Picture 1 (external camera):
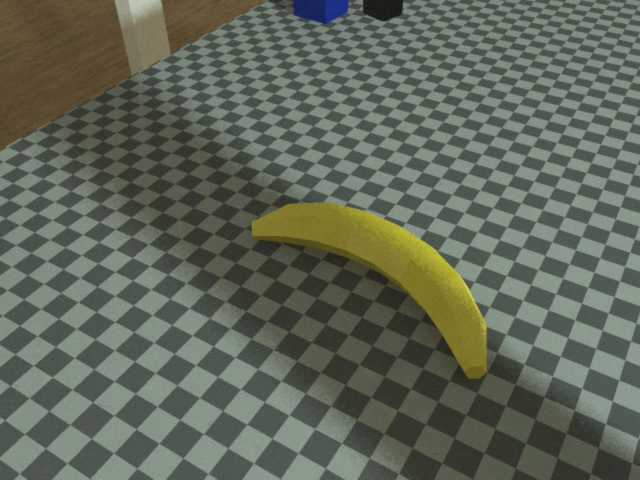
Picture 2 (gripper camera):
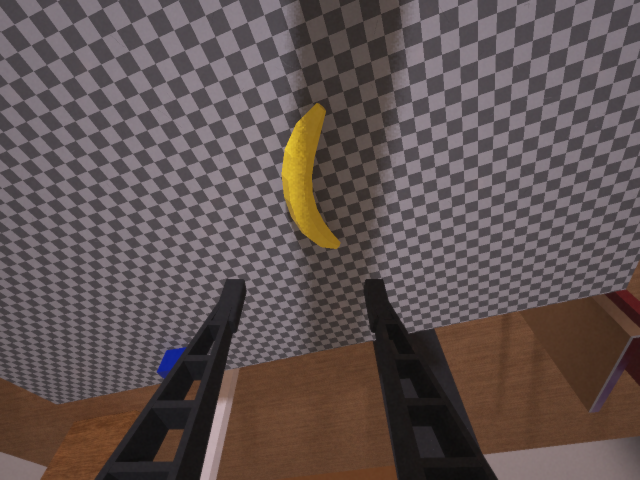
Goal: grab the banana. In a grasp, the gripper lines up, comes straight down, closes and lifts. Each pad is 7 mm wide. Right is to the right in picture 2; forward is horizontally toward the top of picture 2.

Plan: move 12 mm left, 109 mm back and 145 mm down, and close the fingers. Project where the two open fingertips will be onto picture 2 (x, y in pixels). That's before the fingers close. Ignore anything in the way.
(274, 257) and (326, 257)

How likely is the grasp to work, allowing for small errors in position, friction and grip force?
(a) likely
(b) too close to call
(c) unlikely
c
